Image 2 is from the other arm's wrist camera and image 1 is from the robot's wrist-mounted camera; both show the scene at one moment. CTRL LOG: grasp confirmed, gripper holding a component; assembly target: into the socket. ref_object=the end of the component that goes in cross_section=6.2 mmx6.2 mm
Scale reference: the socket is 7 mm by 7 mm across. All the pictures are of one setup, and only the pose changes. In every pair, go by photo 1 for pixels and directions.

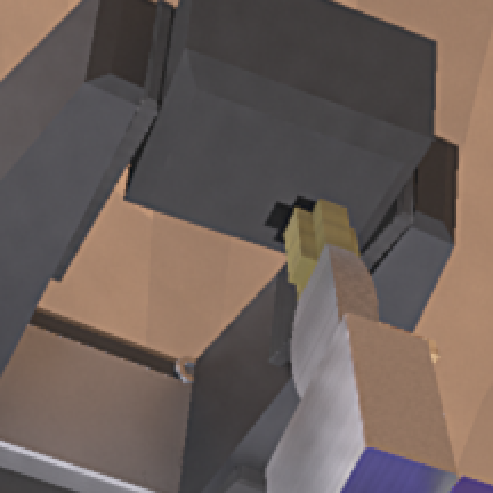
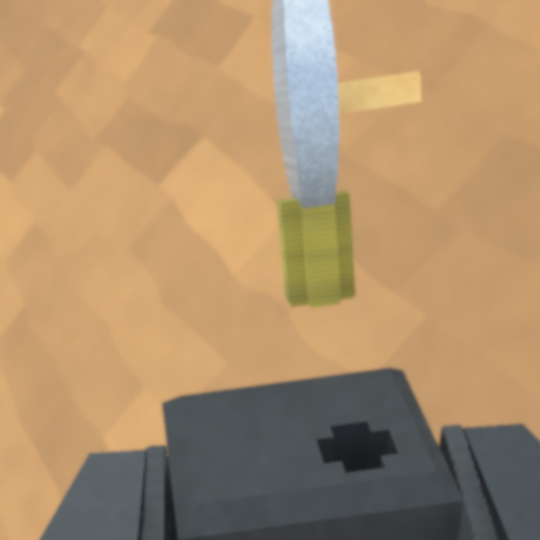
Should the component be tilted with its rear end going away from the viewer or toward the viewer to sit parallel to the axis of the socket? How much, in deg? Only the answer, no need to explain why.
Away, 18.6°
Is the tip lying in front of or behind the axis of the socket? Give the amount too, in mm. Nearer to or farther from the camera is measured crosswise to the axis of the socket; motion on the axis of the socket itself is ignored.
In front, 10 mm
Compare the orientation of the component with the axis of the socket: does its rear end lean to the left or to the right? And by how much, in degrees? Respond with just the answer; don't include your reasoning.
Right, 5.8°
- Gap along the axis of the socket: 10 mm

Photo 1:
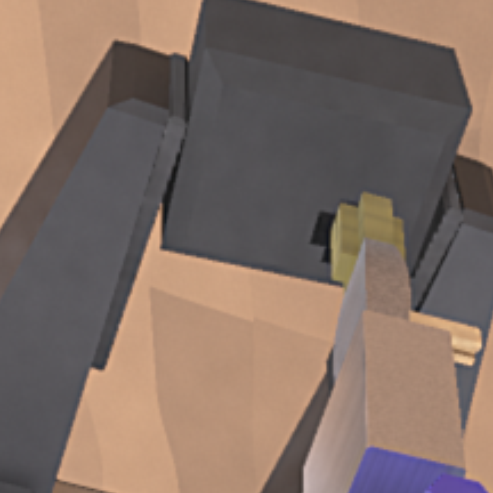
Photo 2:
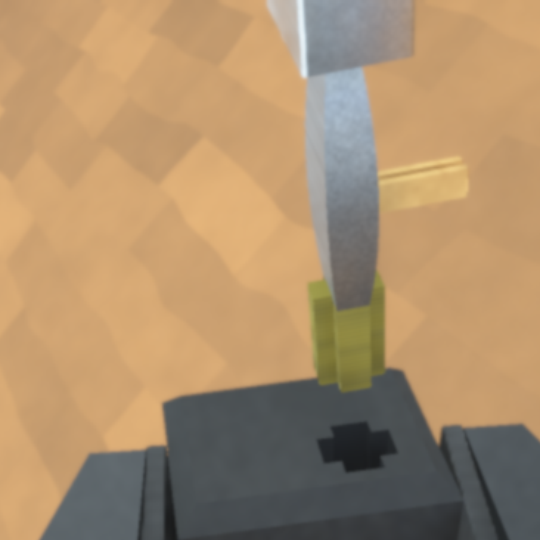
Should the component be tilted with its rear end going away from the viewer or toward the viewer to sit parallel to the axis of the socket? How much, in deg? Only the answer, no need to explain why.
Away, 1.2°
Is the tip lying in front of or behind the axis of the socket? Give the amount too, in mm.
In front, 4 mm
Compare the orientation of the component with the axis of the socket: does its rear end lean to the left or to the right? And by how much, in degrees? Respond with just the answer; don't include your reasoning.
Left, 3.6°
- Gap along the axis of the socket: 6 mm
